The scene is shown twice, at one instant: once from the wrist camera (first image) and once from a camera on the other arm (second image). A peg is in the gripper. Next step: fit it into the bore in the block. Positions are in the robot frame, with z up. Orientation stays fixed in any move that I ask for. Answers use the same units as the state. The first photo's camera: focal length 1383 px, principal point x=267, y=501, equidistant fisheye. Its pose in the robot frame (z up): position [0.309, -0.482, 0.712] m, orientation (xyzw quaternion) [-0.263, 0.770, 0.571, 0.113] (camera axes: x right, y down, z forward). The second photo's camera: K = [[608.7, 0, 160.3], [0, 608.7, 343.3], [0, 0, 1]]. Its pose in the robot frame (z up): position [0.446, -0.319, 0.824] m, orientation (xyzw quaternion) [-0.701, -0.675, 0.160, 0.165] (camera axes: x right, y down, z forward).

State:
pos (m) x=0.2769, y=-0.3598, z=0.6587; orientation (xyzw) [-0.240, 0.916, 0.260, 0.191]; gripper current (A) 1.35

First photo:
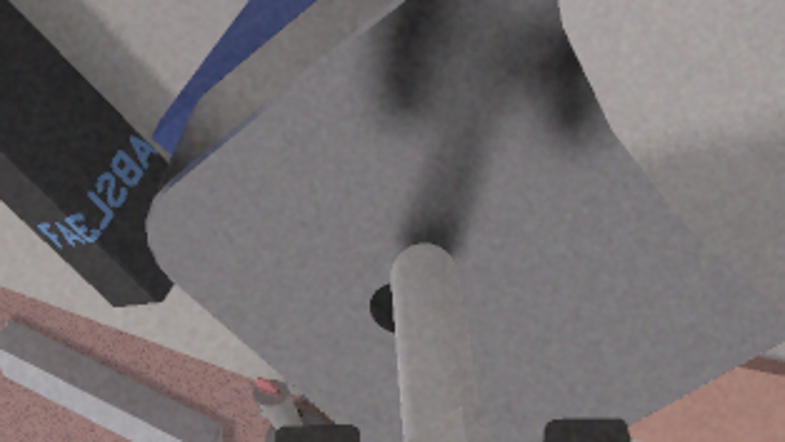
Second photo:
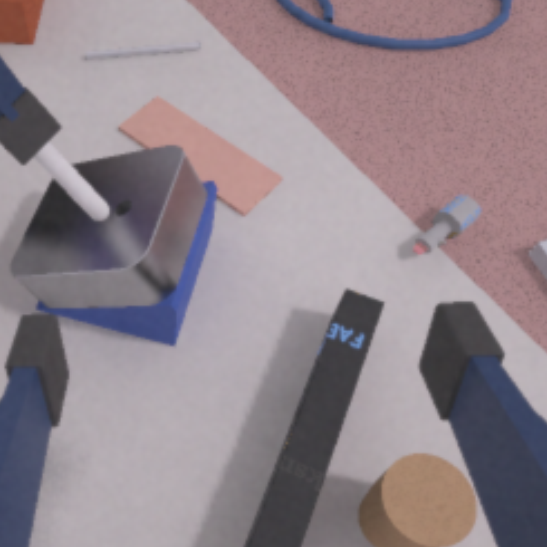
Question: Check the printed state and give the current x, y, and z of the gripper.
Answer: x=0.2769, y=-0.3598, z=0.6587
